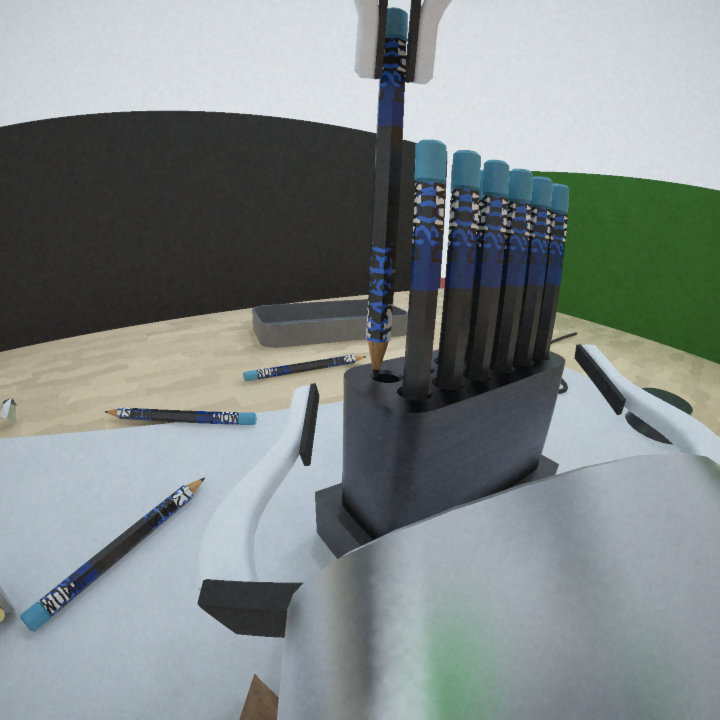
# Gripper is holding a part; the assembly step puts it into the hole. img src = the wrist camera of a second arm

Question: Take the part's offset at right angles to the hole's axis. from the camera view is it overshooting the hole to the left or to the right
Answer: to the left

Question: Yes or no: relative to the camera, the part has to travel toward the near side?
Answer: No

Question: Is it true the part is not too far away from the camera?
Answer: Yes
